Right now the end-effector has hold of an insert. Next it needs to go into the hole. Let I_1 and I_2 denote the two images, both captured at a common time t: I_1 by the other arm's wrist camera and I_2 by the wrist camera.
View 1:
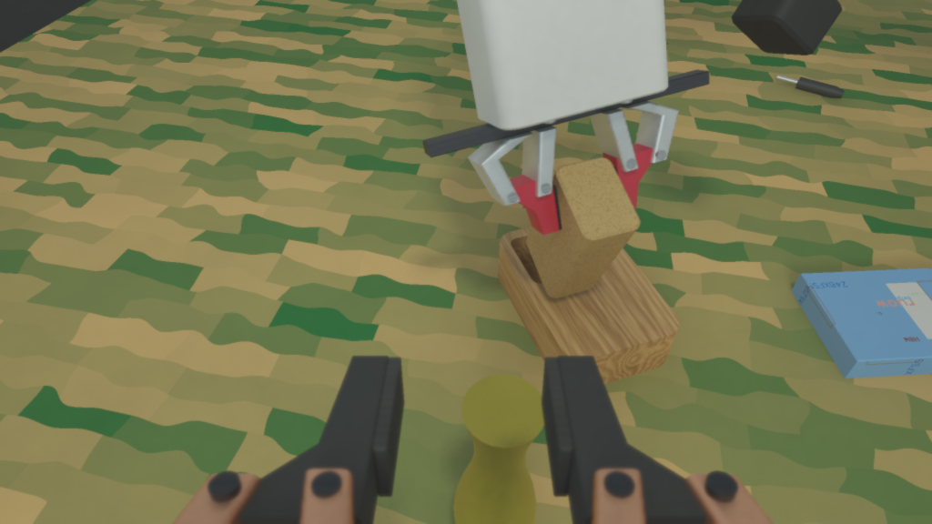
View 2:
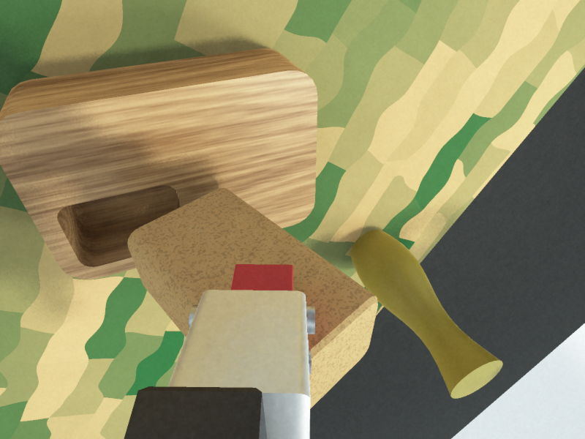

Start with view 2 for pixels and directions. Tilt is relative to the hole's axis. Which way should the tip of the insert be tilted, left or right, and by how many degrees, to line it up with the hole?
Right, 21 degrees

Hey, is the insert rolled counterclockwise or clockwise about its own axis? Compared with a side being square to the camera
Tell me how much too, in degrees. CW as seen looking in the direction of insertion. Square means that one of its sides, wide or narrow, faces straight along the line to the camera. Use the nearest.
clockwise, 23 degrees

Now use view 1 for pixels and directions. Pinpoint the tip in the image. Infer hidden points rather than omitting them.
(559, 262)

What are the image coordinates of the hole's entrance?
(544, 256)

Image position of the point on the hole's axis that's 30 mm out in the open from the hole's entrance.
(549, 214)

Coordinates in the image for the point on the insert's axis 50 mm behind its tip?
(587, 214)

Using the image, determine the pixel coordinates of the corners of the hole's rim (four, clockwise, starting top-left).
(507, 240), (551, 229), (582, 273), (535, 285)

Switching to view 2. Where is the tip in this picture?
(186, 237)

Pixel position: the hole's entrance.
(128, 227)

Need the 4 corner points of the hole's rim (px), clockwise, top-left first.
(51, 209), (174, 182), (190, 242), (83, 270)

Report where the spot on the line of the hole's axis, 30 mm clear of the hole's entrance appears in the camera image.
(134, 289)

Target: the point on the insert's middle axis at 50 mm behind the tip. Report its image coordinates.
(285, 329)

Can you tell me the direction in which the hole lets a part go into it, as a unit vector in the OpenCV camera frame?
[-0.37, -0.59, 0.72]

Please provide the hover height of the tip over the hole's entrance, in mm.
12.2 mm

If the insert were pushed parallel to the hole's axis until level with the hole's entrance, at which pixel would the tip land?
(180, 216)

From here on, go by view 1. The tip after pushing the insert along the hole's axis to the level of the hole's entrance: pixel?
(557, 278)
